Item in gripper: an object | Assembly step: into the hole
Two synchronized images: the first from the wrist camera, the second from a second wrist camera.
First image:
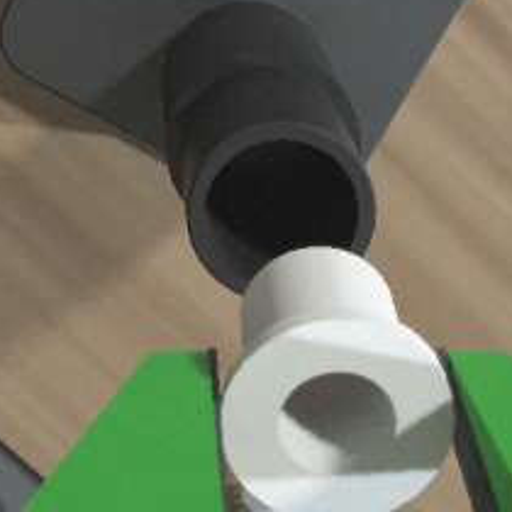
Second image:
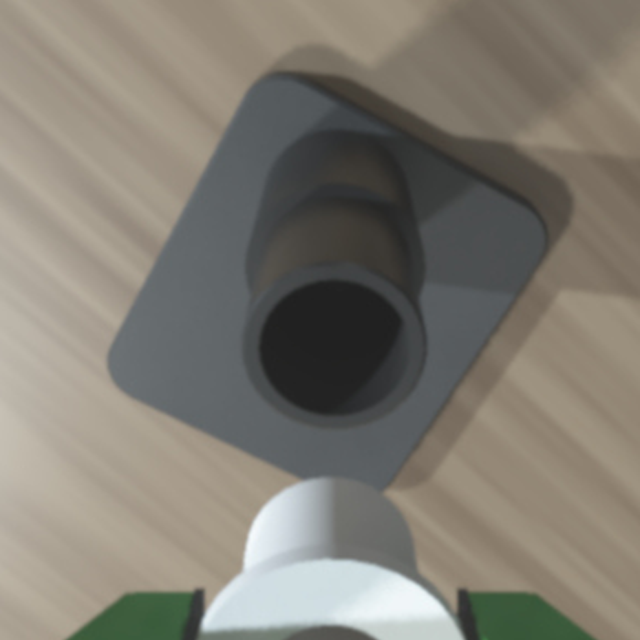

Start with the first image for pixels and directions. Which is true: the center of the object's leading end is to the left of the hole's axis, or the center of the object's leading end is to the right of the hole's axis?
Right
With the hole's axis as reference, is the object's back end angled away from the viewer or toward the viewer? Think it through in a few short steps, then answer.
If it were straight, the object would be seen about 24° from end-on
It's seen about 31° from end-on
Its back end leans 31 - 24 = 7° away from the viewer, so its leading end points toward the viewer
Answer: Away
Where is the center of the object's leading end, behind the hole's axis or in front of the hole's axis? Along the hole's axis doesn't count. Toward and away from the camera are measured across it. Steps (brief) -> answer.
The first image: leading end at (316,316), hole at (281,214)
The second image: leading end at (331,555), hole at (334,349)
Let g be the gap along the axis, d the offset away from the first image's camera, and s the offset to the right in the first image
s ≈ 0.7 mm
In the first image it looks 10.0 mm out along the axis: 0.35 g + 0.94 d - 0.01 s = 10.0
In the second image it looks 17.7 mm out along the axis: 0.44 g - 0.86 d + 0.25 s = 17.7
Solving: g = 35.1 mm, d = -2.4 mm
Answer: In front
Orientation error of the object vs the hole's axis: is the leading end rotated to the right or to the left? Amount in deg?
2° right
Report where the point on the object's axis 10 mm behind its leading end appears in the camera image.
(328,376)
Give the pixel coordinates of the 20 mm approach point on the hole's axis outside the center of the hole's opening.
(299,279)
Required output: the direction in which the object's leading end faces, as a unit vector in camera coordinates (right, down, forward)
[0.00, -0.28, 0.96]
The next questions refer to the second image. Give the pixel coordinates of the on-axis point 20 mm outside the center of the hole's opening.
(332,438)
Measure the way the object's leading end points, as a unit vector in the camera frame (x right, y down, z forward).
[0.00, -0.20, 0.98]
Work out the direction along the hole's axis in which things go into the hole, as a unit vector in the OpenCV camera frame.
[0.01, -0.32, 0.95]
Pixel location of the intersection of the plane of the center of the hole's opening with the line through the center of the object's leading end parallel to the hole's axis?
(333,367)
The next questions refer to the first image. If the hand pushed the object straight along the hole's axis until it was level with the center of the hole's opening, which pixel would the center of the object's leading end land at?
(282,194)
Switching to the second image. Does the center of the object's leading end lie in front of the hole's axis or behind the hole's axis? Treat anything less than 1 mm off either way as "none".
Behind
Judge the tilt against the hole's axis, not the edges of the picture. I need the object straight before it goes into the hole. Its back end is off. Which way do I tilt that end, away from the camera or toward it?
Away from the camera.
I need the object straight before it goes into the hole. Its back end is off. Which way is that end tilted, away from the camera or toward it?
Toward the camera.
